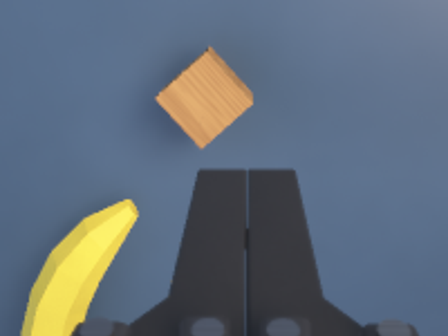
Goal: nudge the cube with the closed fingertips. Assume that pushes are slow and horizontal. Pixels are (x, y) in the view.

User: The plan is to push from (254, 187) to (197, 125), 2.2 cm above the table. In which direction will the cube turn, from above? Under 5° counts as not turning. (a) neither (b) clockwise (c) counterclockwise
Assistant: b
